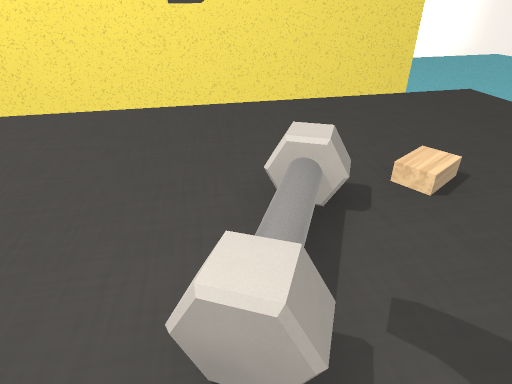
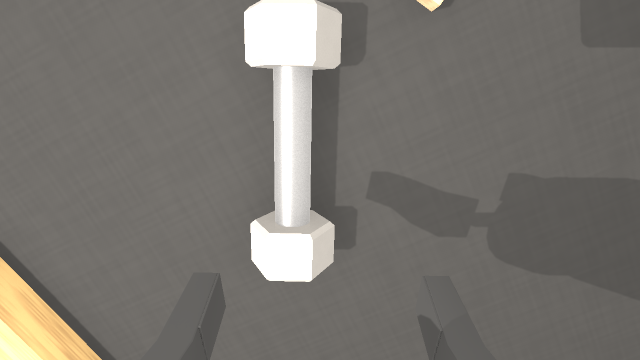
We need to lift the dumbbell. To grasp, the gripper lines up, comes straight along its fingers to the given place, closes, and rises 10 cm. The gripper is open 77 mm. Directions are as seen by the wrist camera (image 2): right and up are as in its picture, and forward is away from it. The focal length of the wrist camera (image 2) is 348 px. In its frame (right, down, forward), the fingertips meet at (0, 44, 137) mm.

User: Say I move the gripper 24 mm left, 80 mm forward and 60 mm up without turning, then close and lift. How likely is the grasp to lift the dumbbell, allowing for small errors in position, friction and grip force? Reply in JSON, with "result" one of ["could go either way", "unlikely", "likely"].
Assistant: {"result": "unlikely"}

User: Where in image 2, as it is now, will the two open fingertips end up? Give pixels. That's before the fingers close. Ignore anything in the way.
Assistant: (221, 153) and (344, 155)

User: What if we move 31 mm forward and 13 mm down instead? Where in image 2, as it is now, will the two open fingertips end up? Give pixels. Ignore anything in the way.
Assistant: (241, 295) and (400, 298)

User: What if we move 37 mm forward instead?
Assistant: (243, 266) and (397, 268)
